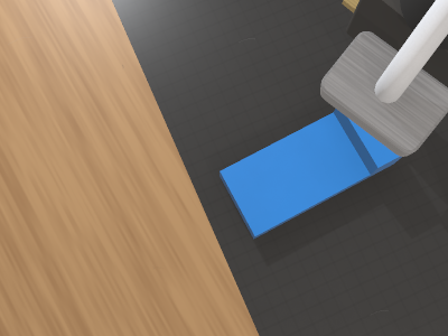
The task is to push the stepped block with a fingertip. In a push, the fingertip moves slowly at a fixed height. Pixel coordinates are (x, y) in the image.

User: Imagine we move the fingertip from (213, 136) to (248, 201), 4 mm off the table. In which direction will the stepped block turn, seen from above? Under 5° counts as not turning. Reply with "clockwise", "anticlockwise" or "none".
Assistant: anticlockwise
